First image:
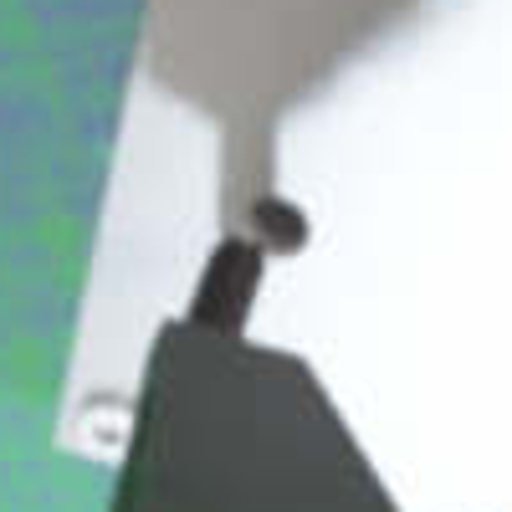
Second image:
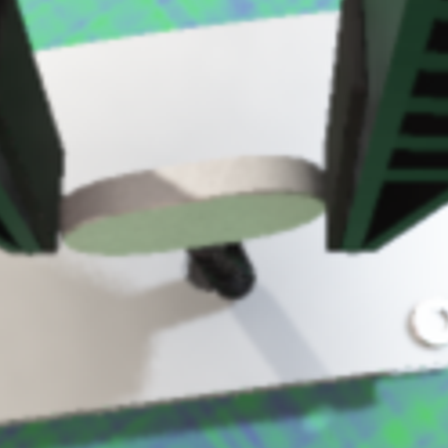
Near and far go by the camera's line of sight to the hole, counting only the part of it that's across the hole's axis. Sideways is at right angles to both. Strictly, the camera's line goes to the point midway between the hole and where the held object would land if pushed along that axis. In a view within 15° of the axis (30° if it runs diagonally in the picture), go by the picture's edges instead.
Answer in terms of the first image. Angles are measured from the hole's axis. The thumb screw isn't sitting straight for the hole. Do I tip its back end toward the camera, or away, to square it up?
Away

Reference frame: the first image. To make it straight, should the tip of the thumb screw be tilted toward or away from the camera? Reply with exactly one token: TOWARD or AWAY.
TOWARD

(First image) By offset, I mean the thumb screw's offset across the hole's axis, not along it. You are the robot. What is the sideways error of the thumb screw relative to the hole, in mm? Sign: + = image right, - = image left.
-2 mm

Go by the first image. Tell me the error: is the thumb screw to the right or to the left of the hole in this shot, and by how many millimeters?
To the left, 2 millimeters

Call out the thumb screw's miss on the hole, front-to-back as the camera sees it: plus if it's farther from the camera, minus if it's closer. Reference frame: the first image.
+3 mm

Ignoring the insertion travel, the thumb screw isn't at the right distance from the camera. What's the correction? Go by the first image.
Bring it closer to the camera.

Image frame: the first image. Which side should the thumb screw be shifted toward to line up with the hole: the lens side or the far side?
the lens side
